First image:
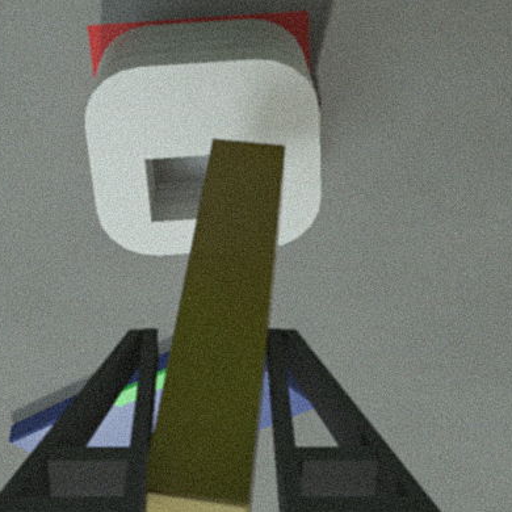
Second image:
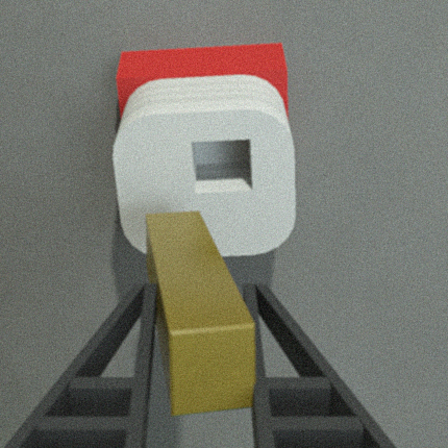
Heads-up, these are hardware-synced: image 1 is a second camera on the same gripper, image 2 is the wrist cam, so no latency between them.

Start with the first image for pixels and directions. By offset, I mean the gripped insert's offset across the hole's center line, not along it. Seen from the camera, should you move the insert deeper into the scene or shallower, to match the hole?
Deeper
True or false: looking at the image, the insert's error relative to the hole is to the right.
True
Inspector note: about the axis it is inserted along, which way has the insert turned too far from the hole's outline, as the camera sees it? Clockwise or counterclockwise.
clockwise
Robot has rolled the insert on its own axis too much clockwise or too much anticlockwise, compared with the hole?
clockwise
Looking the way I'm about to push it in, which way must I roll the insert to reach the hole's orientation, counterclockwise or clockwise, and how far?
Counterclockwise, 4°.
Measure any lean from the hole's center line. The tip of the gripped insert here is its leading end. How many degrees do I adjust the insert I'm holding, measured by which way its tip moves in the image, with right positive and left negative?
-10°
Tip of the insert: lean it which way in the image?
Left
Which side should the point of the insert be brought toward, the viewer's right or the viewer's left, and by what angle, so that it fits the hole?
The viewer's left, 10°
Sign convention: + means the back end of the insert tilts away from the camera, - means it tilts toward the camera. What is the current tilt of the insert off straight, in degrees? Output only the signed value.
+17
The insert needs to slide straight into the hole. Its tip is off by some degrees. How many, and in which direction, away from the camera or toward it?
17 degrees, toward the camera.
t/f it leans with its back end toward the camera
false
